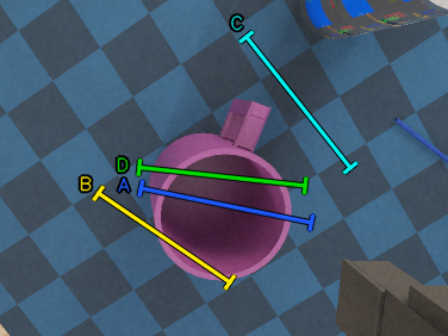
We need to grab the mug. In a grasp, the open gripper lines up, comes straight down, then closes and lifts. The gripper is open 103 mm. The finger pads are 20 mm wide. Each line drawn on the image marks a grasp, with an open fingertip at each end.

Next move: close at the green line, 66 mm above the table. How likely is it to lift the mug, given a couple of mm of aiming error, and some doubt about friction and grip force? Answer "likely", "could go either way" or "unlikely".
likely
